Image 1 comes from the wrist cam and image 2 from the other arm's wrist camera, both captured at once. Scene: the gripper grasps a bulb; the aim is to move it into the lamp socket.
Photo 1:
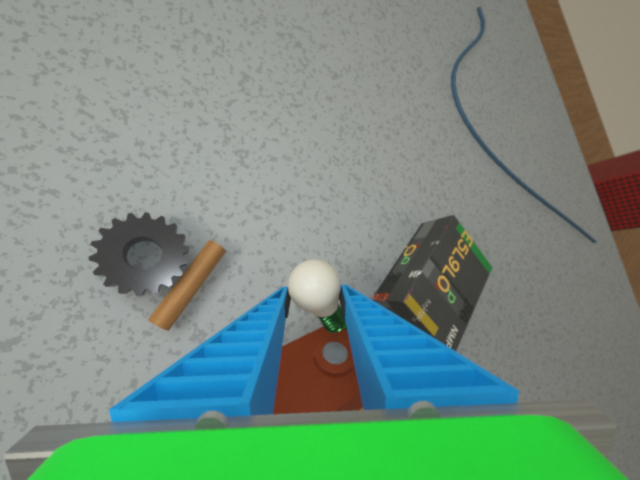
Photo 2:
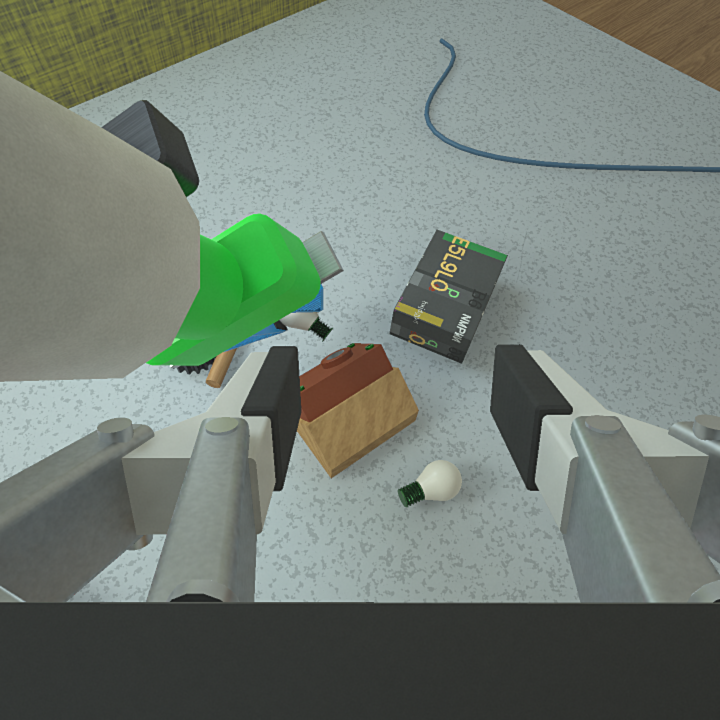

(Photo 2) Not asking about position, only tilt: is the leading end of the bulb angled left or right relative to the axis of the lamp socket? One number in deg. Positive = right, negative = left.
26
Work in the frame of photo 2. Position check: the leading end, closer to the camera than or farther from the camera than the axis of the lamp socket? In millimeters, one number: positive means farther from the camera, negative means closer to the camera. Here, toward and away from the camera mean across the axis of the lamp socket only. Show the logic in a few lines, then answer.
Photo 2: leading end at (328,335), lamp socket at (335,354)
Photo 1: leading end at (336,323), lamp socket at (335,352)
Let g be the gap along the axis, d the offset away from photo 2's camera, and s the offset to the right in photo 2
s ≈ 1.7 mm
In photo 2 it looks 13.2 mm out along the axis: 0.98 g + 0.21 d = 13.2
In photo 1 it looks 13.1 mm out along the axis: 0.58 g + 0.73 d + 0.34 s = 13.1
Solving: g = 11.8 mm, d = 7.8 mm
=> 7.8
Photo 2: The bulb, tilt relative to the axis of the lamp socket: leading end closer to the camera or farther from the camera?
closer
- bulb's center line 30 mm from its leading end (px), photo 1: (310,279)
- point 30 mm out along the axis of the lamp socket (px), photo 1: (341,309)
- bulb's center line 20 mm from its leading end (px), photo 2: (303,315)
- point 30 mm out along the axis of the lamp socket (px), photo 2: (313,312)
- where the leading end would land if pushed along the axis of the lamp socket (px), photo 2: (336,351)
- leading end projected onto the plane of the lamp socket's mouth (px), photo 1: (333,339)
